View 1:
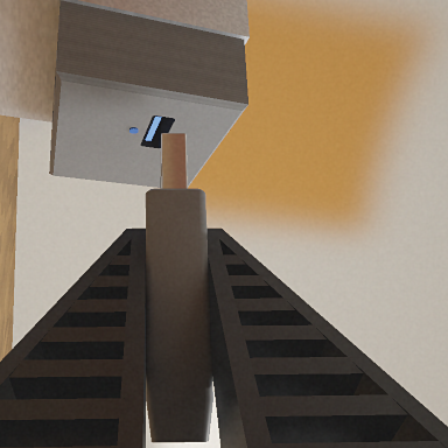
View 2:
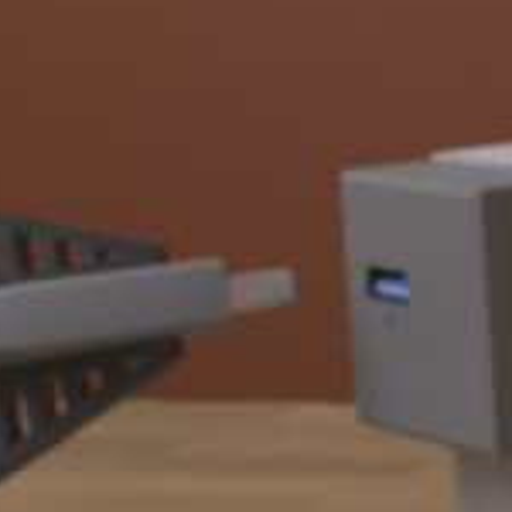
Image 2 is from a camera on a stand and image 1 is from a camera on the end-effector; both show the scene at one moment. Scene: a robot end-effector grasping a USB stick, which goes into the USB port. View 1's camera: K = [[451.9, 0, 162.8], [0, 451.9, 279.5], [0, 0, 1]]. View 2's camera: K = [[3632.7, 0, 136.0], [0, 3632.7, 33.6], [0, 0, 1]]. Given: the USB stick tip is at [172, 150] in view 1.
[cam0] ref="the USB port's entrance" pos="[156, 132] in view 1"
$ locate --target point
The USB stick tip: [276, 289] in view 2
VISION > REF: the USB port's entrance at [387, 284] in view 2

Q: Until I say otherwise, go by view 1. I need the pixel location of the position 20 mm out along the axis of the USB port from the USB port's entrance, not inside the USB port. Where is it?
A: [157, 215]
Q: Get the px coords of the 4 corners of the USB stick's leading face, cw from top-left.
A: [161, 132], [186, 132], [182, 165], [160, 165]
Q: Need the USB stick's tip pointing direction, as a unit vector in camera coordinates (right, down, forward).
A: [-0.01, -0.97, 0.25]
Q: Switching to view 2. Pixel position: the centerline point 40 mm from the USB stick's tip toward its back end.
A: [36, 322]
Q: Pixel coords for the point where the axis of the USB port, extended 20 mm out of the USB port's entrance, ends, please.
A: [269, 301]
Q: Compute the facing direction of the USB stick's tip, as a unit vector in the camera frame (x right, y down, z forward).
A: [0.90, -0.09, 0.42]
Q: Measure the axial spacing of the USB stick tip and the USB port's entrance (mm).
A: 11.9 mm
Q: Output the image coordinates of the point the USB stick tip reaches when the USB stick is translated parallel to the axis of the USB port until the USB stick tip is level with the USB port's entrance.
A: [345, 280]
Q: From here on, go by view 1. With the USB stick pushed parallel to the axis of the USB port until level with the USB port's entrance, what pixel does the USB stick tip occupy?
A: [171, 96]
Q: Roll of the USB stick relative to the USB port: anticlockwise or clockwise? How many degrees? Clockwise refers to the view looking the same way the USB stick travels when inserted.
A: Anticlockwise, 14.2 deg
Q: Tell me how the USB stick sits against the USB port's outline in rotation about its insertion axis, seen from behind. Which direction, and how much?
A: Counterclockwise, 14.2 degrees
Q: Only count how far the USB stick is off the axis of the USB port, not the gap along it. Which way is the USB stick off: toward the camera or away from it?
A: Toward the camera, 12.9 mm.
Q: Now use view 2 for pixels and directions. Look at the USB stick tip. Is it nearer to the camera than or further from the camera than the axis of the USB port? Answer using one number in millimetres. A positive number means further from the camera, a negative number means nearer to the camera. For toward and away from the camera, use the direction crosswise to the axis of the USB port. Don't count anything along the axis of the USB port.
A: +13.2
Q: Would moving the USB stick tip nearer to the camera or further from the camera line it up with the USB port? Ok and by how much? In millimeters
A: Nearer, 13.2 mm
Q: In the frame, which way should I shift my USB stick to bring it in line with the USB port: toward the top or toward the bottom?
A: bottom
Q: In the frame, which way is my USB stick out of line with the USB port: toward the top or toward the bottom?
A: top
